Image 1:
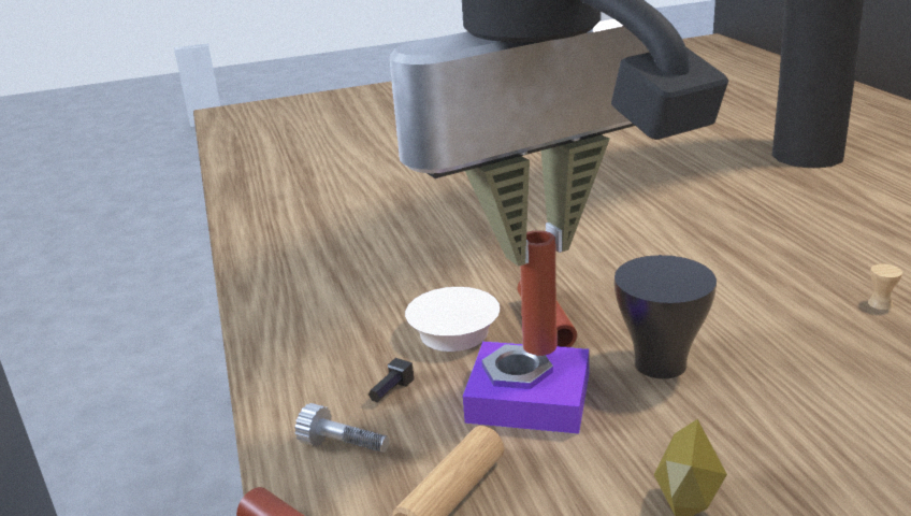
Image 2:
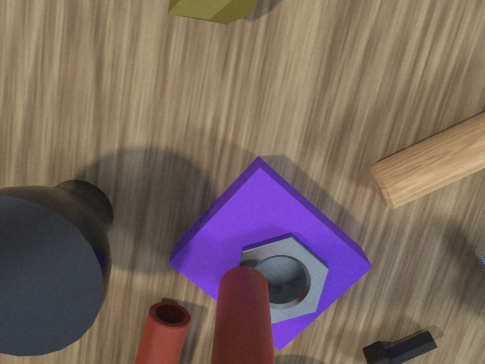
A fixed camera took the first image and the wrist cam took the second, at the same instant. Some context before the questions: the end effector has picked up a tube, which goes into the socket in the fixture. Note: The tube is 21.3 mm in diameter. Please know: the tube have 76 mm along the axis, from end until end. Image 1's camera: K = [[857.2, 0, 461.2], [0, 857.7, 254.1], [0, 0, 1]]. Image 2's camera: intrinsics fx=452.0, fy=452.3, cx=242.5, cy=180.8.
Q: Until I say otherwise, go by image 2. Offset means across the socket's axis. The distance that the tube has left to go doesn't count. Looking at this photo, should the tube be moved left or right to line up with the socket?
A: It should be moved right.
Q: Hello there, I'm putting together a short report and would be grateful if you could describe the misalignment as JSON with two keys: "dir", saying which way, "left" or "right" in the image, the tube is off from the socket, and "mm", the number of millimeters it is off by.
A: {"dir": "left", "mm": 16.3}
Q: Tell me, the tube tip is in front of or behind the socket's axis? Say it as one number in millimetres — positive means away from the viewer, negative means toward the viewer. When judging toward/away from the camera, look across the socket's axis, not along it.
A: -2.4
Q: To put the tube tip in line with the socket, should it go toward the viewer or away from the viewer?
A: away
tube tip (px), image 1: (539, 346)
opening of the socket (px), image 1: (517, 362)
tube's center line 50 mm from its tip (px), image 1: (538, 276)
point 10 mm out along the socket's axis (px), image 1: (516, 348)
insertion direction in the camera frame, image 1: [0.06, 0.89, 0.45]
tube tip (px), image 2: (243, 288)
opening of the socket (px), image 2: (280, 282)
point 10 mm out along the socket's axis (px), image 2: (282, 294)
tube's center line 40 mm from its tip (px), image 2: (243, 347)
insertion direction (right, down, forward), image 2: [0.00, -0.29, 0.96]
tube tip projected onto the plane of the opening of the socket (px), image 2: (243, 280)
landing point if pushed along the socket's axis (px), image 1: (540, 354)
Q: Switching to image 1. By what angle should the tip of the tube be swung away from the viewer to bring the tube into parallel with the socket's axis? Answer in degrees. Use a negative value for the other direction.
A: 0
